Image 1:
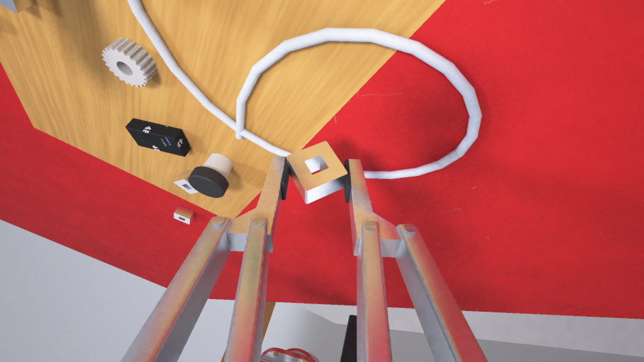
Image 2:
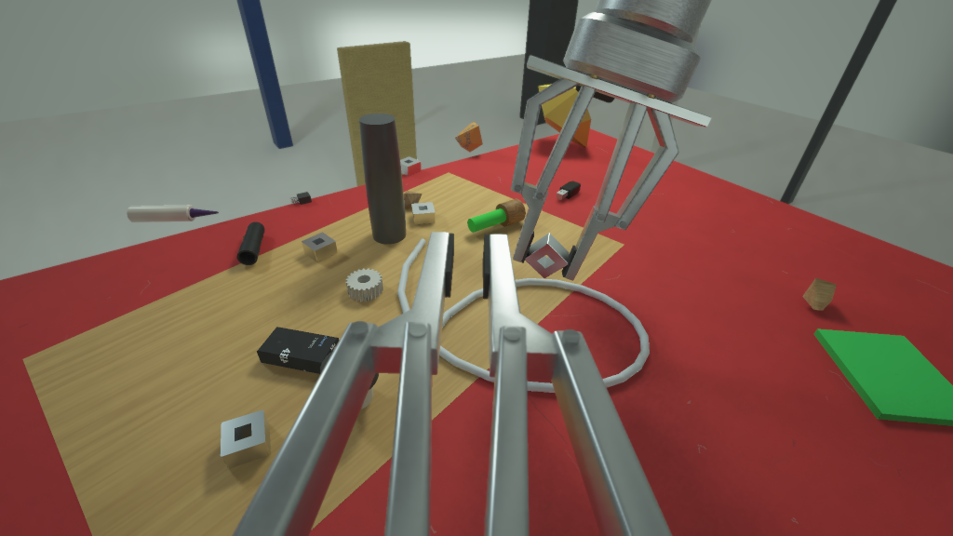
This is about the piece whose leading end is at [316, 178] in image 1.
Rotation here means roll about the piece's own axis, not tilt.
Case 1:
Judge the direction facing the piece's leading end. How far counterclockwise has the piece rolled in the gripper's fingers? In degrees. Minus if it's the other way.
-29

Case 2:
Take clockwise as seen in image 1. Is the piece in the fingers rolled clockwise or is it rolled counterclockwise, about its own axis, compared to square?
Counterclockwise
